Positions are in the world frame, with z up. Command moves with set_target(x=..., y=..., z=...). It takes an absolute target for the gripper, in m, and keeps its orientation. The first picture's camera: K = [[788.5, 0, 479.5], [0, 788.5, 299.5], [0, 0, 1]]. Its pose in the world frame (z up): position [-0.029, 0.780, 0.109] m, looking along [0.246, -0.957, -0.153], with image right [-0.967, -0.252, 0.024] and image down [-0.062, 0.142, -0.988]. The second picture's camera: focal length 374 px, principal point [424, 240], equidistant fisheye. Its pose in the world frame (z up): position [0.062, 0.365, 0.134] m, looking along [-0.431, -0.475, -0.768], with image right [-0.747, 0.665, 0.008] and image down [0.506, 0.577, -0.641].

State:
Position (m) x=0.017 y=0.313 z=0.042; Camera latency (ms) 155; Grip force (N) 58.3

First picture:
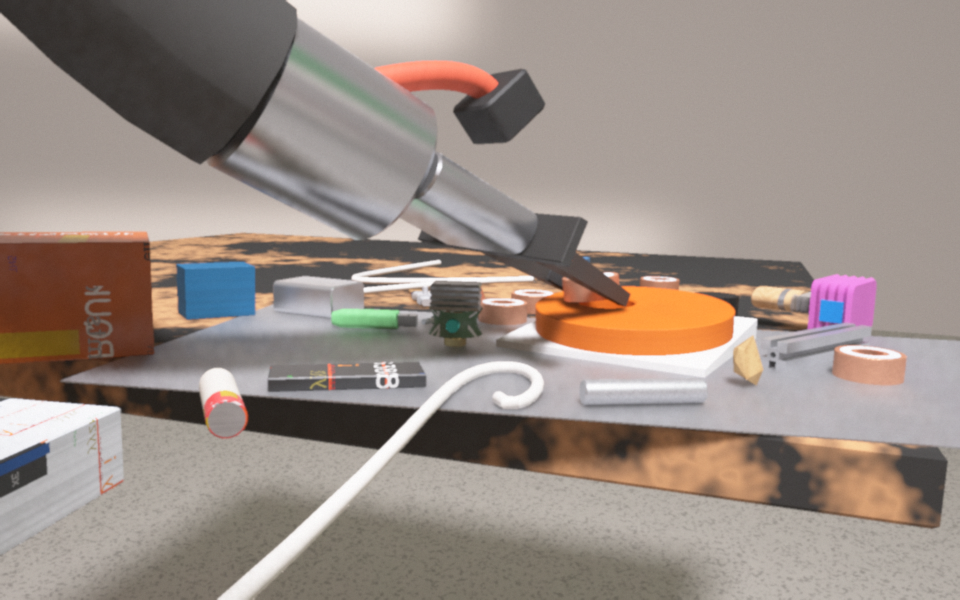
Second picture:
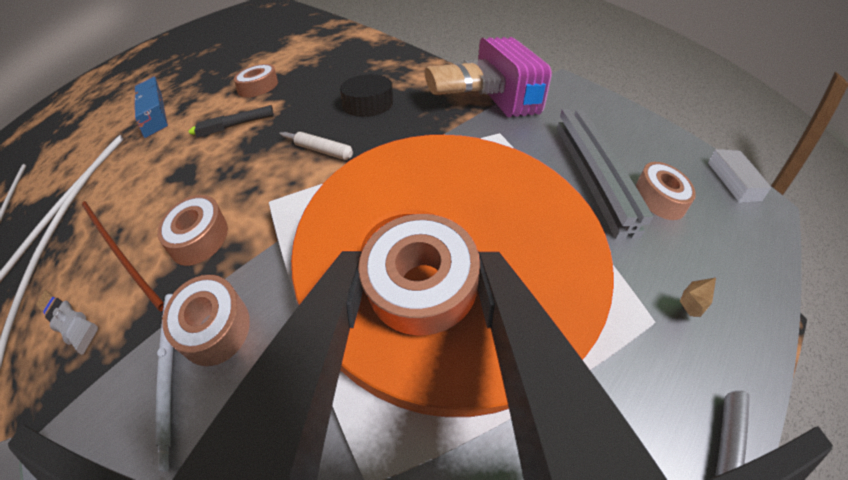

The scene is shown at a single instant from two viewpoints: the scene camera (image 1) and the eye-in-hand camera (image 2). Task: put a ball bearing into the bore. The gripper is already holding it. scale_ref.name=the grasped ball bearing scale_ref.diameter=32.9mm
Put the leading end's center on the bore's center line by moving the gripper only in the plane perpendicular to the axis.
set_target(x=0.010, y=0.299, z=0.043)
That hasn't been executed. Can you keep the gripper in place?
set_target(x=0.017, y=0.313, z=0.042)
